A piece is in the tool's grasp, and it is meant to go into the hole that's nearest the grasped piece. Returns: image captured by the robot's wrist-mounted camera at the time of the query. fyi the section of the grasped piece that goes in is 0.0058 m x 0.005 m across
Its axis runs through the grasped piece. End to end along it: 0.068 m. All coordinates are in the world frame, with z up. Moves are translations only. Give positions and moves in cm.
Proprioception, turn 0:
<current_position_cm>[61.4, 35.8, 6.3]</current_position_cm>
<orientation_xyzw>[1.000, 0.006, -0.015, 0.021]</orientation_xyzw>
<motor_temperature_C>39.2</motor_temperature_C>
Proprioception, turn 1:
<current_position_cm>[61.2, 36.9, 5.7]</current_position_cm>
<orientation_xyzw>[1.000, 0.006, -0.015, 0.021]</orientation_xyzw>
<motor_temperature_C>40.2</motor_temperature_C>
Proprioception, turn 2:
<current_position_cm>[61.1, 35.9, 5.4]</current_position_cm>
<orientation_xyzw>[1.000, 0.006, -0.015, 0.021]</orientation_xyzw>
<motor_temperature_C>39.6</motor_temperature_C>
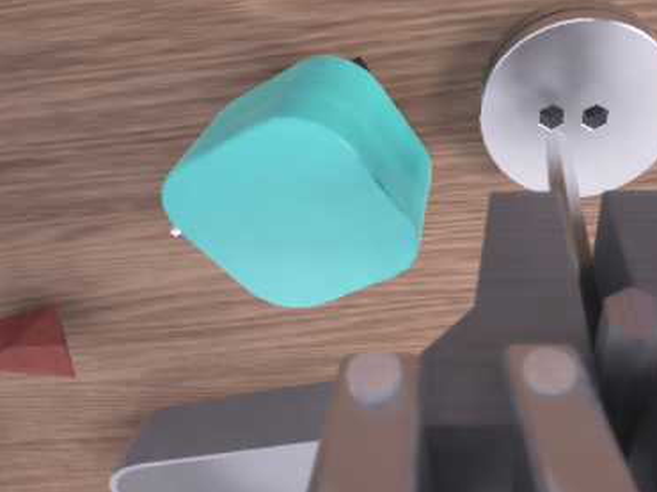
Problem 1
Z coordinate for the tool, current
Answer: 5.4
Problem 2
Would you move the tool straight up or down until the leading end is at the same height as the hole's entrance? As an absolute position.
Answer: [61.1, 35.9, 4.4]
